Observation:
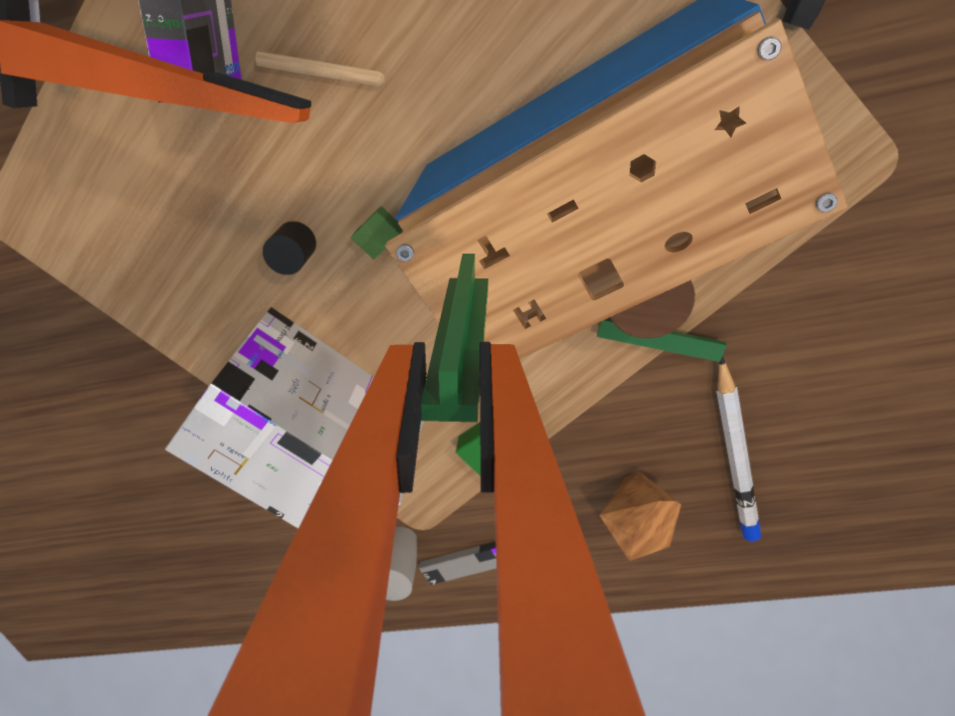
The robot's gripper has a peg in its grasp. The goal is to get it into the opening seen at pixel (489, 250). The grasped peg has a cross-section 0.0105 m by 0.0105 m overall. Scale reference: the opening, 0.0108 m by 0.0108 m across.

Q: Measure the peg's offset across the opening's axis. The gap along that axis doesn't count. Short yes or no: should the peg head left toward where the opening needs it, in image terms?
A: No
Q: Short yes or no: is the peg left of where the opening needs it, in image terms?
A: Yes
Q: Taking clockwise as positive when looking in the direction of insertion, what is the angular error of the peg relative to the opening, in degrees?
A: 31°
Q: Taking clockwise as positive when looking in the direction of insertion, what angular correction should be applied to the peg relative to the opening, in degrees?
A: -31°
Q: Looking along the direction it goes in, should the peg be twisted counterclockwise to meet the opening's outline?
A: Yes.
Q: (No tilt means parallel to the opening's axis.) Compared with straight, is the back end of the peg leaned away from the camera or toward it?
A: Toward the camera
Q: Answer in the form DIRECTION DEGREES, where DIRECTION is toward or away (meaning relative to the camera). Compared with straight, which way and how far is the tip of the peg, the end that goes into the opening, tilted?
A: away 5
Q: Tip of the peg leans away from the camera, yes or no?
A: Yes
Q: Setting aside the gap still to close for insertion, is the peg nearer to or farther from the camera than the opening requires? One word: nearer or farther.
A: nearer
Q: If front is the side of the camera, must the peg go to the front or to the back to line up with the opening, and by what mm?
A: To the back, 17 mm.
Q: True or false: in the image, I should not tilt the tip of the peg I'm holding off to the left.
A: True
